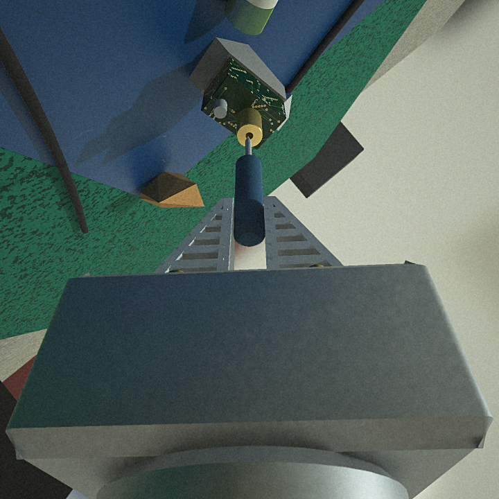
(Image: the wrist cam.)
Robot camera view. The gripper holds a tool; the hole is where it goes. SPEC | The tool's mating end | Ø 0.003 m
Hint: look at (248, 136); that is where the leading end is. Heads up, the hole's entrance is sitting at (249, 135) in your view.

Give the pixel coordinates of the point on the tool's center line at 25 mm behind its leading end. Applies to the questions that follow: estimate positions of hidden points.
(248, 166)
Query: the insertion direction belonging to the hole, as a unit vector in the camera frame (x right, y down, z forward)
[-0.01, -0.72, 0.69]
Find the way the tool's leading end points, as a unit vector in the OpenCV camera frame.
[-0.01, -0.72, 0.69]
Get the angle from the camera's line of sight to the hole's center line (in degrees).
30
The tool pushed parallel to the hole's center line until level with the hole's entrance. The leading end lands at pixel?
(248, 128)
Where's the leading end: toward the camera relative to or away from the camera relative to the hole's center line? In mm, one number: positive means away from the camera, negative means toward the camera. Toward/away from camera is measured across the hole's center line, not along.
-3.7
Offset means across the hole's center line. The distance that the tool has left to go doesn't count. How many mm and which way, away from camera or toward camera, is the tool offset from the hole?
3.7 mm toward the camera.
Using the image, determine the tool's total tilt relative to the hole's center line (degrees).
0
